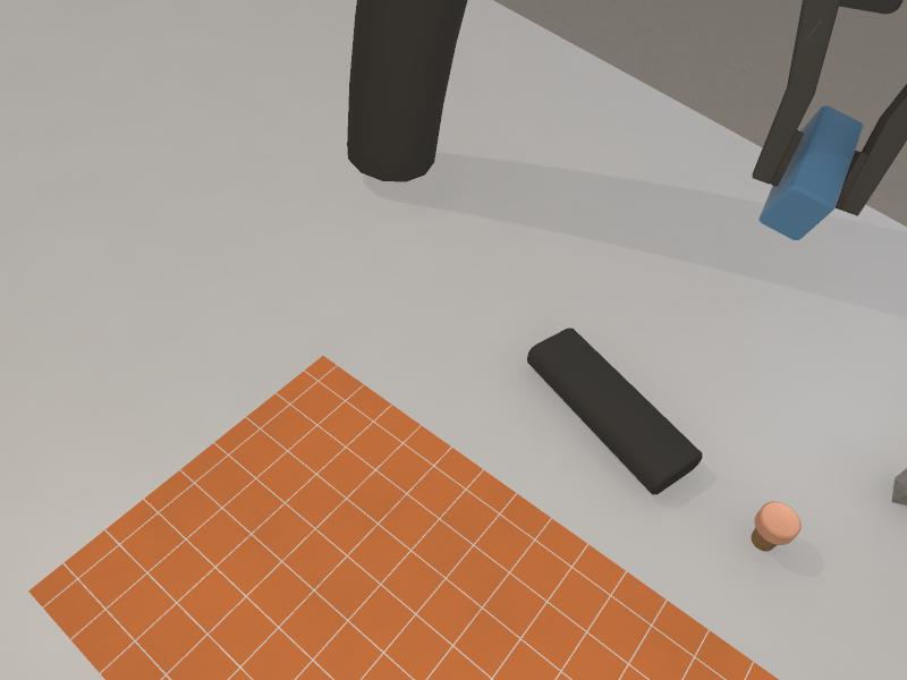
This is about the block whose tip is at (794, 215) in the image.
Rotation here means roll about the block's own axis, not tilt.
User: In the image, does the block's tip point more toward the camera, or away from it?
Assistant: toward

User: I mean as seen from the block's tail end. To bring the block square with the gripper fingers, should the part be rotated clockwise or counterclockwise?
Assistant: clockwise
